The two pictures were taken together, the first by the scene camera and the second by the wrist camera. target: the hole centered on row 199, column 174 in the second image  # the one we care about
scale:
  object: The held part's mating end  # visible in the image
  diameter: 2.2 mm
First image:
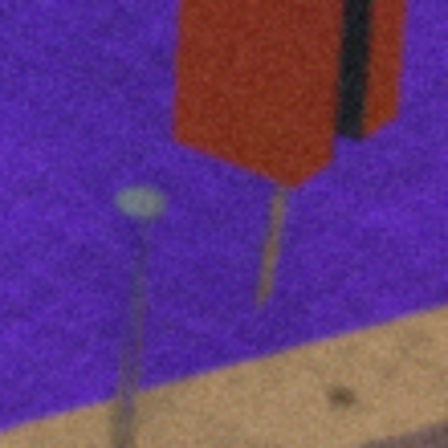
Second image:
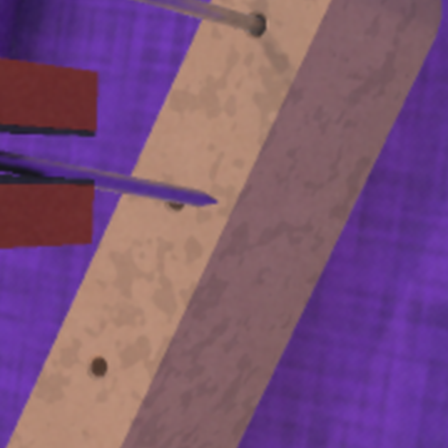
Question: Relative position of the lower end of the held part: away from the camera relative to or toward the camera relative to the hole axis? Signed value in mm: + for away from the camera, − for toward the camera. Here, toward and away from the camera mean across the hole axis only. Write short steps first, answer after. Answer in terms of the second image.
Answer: The second image: tip at (217, 202), hole at (174, 199)
The first image: tip at (258, 310), hole at (340, 395)
Let g be the gap along the axis, d the offset away from the second image's camera, and s the offset downward in the second image
s ≈ -0.1 mm
In the second image it looks -5.2 mm out along the axis: 0.63 g + 0.78 d = -5.2
In the first image it looks 7.7 mm out along the axis: 0.79 g - 0.32 d + 0.53 s = 7.7
Solving: g = 5.4 mm, d = -11.0 mm
Answer: -11.0

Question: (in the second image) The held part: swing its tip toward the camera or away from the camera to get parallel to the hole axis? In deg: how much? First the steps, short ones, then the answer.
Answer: Tip at (217, 202)
30 mm back along its center line: (16, 163)
If it were straight, that would be at (38, 188)
The difference has a component of 25.8 px away from the camera
At about 7.38 px/mm, that's 25.8 / 7.38 = 3.5 mm
Its back end leans asin(3.5 / 30) = 7° that way, so its tip points toward the camera
Answer: away, 7°
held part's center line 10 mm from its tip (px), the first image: (270, 242)
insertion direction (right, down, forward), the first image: [0.00, 0.82, 0.57]
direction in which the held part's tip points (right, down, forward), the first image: [-0.03, 0.74, 0.68]
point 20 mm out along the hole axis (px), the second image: (63, 191)
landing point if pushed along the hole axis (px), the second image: (243, 203)
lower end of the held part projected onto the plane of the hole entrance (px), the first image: (254, 351)
